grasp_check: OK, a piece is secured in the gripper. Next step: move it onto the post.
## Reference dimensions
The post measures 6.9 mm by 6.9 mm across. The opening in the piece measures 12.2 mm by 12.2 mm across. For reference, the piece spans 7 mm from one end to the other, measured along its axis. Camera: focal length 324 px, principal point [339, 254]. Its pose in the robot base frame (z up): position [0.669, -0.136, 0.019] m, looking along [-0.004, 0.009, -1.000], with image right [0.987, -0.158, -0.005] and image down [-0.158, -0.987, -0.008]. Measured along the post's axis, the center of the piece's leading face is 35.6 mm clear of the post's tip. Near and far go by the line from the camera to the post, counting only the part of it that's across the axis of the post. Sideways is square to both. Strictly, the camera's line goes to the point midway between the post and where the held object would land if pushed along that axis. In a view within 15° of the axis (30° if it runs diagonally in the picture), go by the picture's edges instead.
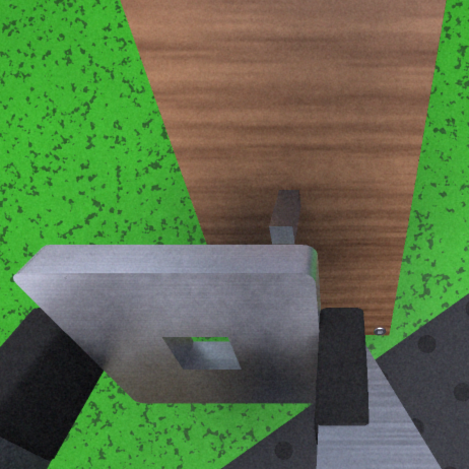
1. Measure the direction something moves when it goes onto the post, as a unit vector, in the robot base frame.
[0.11, 0.66, -0.74]
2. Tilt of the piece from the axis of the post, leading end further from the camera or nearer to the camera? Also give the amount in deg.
1° nearer
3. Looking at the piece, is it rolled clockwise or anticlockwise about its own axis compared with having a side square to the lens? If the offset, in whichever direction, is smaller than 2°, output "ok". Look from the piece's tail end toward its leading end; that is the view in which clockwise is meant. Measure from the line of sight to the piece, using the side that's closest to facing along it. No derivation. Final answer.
anticlockwise
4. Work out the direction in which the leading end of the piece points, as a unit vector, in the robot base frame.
[0.10, 0.68, -0.73]
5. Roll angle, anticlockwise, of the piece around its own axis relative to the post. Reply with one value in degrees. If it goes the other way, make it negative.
0
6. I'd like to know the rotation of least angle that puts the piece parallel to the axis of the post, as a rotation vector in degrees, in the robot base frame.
[-1, 0, 0]
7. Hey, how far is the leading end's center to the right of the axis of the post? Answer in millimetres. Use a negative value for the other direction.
-9.9
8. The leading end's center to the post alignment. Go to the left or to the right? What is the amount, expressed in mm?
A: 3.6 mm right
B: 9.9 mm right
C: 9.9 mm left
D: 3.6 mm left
B
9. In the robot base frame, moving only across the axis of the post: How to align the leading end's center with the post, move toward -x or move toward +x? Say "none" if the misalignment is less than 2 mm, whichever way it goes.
+x
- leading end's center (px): [213, 325]
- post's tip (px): [282, 235]
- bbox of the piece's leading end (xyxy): [36, 243, 325, 377]
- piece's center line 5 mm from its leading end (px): [206, 346]
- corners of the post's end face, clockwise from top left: [269, 226], [292, 226], [294, 244], [272, 244]
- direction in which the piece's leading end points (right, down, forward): [0.00, -0.68, 0.73]
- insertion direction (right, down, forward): [0.00, -0.66, 0.75]
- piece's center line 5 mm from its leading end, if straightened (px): [206, 346]
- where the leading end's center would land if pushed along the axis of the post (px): [249, 225]
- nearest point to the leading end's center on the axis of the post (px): [260, 335]
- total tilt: 1°
